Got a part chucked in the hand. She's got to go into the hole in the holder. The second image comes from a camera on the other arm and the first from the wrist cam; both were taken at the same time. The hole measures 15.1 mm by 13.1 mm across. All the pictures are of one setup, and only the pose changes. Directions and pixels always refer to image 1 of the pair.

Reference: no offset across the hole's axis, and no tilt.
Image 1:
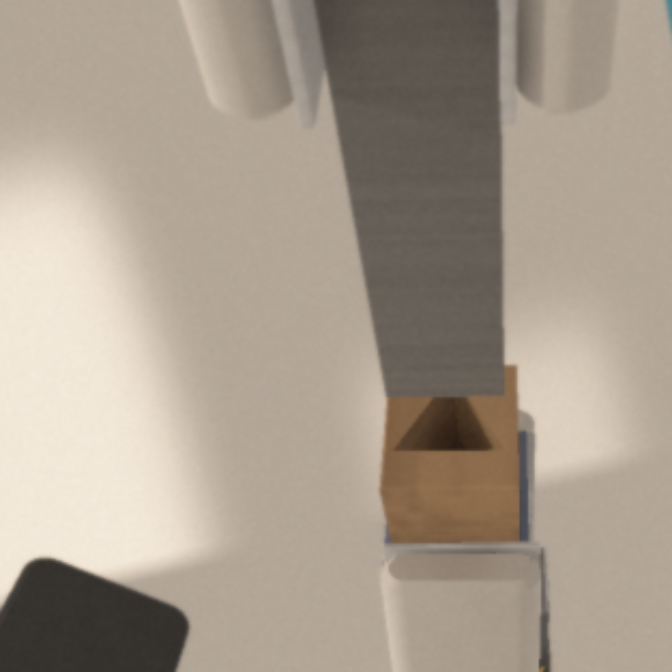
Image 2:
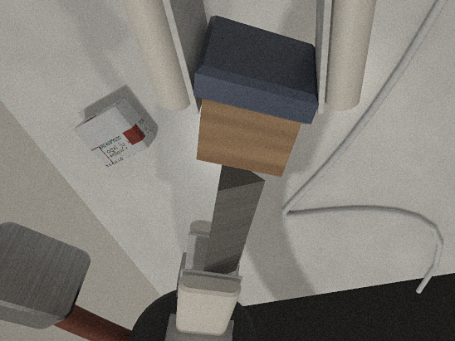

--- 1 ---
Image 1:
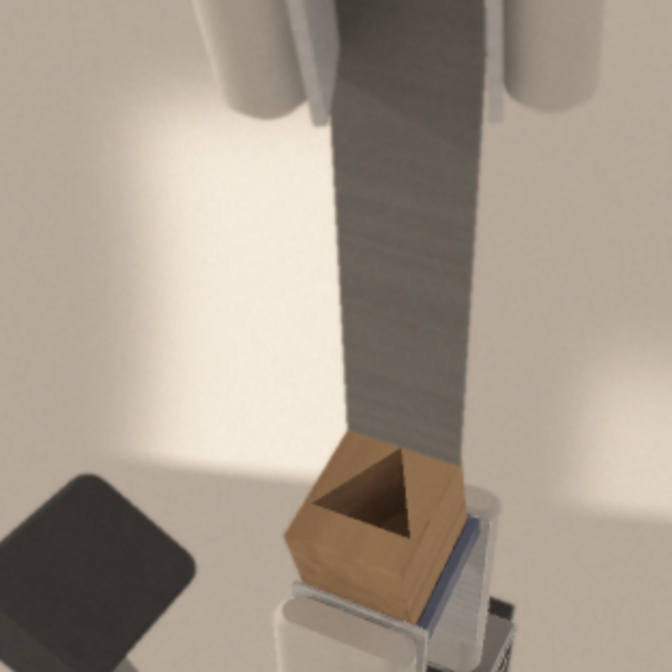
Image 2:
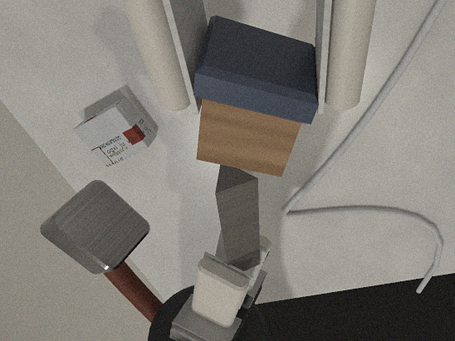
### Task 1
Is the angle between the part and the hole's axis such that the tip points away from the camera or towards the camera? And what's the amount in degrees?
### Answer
Towards, 10°

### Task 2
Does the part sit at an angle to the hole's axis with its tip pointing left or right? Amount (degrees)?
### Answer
Left, 7°

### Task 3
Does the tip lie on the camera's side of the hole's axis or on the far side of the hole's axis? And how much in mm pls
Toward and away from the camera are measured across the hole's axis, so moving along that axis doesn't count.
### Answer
Camera's side, 5.5 mm
